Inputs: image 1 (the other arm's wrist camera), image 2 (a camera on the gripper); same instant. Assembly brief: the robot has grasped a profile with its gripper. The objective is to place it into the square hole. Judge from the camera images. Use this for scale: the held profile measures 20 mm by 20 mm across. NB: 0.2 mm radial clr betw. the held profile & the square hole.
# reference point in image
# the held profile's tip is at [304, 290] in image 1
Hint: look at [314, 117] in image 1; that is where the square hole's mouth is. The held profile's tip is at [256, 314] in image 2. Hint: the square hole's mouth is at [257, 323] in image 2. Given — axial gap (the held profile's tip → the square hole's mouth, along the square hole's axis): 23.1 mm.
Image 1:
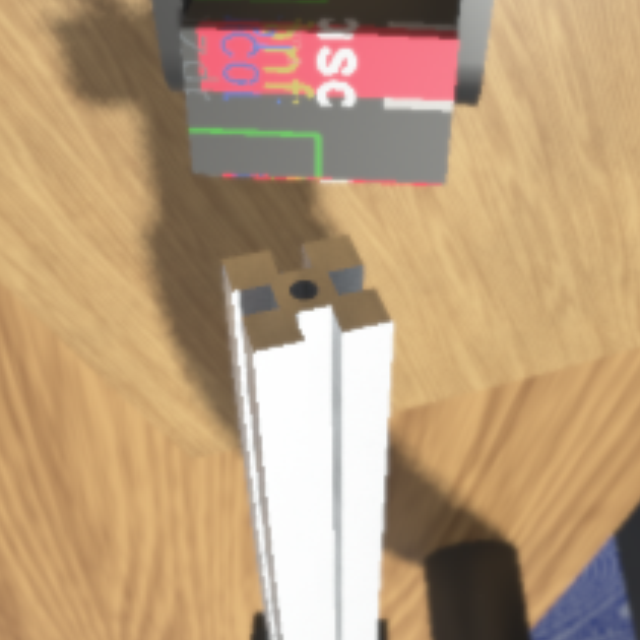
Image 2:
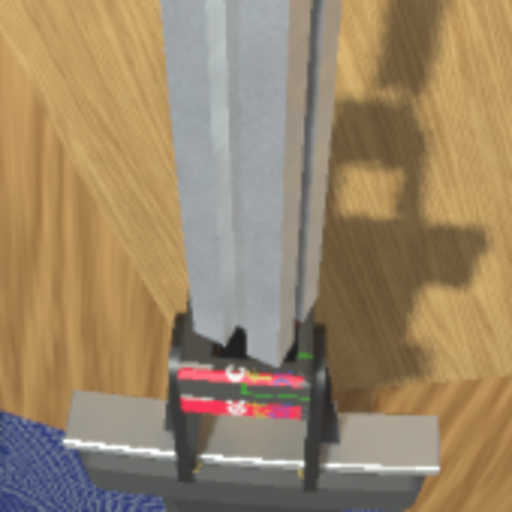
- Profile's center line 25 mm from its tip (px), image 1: [307, 402]
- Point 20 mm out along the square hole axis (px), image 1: [315, 229]
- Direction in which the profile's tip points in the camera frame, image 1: [0.05, -0.79, -0.61]
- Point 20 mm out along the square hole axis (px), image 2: [256, 282]
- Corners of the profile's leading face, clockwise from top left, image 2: [236, 263], [316, 296], [278, 368], [194, 331]
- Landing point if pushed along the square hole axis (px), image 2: [257, 360]
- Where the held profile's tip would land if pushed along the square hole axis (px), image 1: [300, 159]
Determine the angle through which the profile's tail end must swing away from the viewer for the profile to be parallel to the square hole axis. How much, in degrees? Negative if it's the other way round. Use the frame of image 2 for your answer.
0
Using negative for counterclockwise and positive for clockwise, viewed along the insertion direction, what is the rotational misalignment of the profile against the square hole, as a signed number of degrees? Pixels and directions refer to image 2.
+22°
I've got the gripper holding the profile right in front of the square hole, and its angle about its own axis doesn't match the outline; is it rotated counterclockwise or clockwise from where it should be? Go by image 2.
It's rotated 22° clockwise from where it should be.
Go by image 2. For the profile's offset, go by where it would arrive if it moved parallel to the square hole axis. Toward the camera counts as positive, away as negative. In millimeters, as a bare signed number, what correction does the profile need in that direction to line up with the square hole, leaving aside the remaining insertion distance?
-10.1
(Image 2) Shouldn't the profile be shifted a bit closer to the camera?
No
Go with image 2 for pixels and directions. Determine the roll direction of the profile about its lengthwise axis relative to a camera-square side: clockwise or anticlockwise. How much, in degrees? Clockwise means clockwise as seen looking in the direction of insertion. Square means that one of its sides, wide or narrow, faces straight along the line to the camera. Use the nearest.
27 deg clockwise
